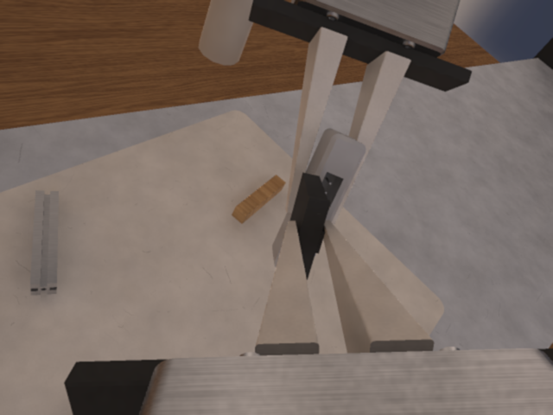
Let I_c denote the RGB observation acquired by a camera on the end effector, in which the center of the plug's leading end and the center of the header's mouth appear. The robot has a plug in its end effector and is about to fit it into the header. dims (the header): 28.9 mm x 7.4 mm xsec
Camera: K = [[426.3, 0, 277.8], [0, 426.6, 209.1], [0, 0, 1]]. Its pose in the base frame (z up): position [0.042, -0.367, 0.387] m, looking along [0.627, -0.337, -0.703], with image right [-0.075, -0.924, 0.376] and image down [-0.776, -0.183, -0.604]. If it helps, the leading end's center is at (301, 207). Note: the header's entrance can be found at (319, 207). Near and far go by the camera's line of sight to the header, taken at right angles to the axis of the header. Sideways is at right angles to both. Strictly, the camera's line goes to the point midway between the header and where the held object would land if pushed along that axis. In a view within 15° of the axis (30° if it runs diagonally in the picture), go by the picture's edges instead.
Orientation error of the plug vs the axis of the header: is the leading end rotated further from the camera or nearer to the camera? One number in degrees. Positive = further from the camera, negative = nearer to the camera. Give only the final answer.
-4.3

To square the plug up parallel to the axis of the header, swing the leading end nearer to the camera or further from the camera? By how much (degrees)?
further, 4.3°

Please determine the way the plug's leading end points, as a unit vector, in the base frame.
[0.88, -0.22, -0.42]

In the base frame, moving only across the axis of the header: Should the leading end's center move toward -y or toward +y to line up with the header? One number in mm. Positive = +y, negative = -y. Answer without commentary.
-7.3

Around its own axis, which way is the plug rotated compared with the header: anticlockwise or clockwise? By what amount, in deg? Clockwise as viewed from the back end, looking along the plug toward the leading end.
anticlockwise, 10.5°

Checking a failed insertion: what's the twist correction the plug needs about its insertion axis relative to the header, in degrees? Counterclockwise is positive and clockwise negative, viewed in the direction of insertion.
-10.5°

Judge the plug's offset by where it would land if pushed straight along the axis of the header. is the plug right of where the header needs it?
no

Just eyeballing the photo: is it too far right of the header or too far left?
It's too far left.

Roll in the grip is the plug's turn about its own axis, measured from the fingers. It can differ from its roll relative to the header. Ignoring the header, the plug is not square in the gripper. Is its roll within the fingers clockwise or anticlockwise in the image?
Clockwise

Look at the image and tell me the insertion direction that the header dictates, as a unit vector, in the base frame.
[0.83, -0.21, -0.52]

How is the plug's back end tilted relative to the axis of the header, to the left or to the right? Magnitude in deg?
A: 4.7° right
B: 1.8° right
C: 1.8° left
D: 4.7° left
D

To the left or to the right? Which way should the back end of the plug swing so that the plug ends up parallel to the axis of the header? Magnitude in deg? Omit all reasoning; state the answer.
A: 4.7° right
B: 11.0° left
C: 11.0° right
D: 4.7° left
A

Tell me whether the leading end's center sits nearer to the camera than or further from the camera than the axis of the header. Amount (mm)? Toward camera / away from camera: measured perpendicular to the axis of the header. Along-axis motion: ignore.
nearer, 4.1 mm

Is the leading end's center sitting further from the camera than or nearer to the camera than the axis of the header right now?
nearer

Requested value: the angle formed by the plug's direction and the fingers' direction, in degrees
0.0°

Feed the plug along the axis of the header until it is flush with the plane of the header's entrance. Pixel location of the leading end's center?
(301, 205)

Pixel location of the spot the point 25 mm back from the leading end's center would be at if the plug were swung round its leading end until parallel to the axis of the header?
(310, 227)
